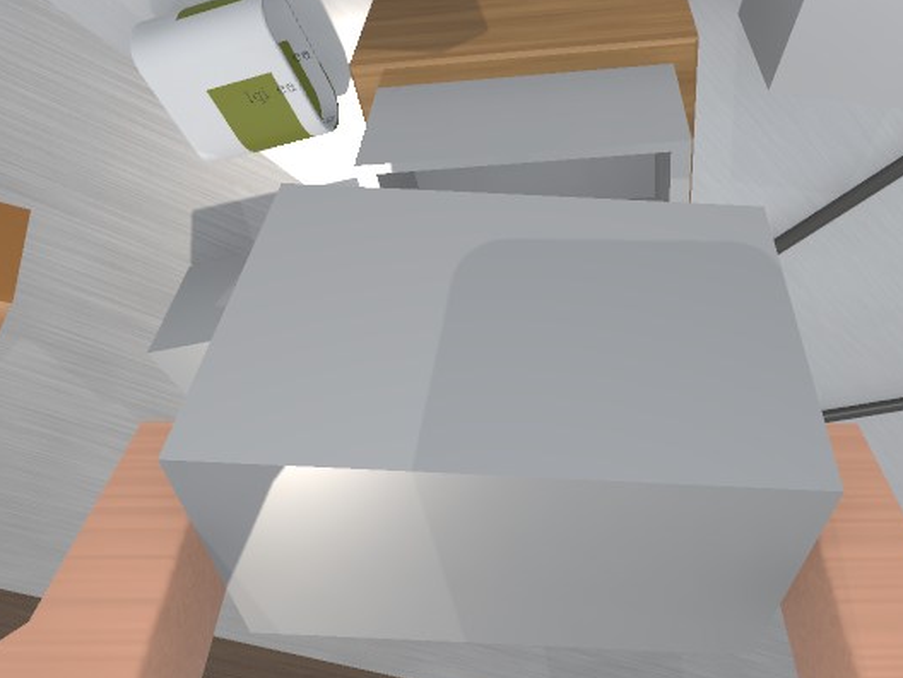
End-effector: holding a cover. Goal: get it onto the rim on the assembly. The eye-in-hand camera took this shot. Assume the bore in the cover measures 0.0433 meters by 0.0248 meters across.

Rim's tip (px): (530, 227)

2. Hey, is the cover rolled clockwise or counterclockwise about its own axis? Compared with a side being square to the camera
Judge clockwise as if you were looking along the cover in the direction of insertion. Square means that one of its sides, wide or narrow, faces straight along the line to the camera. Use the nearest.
Counterclockwise
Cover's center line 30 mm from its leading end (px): (503, 548)
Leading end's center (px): (520, 297)
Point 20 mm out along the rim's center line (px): (527, 336)

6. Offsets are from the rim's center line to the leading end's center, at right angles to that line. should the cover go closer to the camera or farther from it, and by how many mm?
farther from the camera, 6 mm

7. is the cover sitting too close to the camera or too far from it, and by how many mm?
too close to the camera, 6 mm

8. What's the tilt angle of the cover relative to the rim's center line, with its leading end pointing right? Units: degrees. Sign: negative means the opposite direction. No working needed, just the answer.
1
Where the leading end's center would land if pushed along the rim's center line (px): (524, 189)
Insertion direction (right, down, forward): [0.00, -0.69, 0.72]
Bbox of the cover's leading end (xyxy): [282, 181, 763, 388]

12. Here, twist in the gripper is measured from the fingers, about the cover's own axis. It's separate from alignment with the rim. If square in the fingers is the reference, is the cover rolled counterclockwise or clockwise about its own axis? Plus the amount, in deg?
0 degrees
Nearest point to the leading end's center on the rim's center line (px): (527, 336)
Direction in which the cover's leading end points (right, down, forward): [0.03, -0.69, 0.72]
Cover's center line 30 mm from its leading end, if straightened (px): (512, 547)

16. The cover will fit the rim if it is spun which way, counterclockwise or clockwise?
counterclockwise

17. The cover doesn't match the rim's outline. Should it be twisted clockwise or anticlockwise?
anticlockwise
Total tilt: 1 degree
